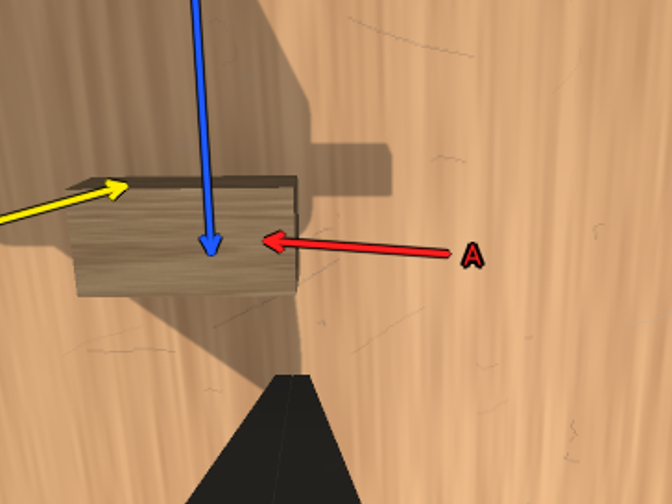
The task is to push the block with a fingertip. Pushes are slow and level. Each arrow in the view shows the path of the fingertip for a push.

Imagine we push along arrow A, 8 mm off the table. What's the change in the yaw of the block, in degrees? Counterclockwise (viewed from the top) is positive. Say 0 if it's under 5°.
0
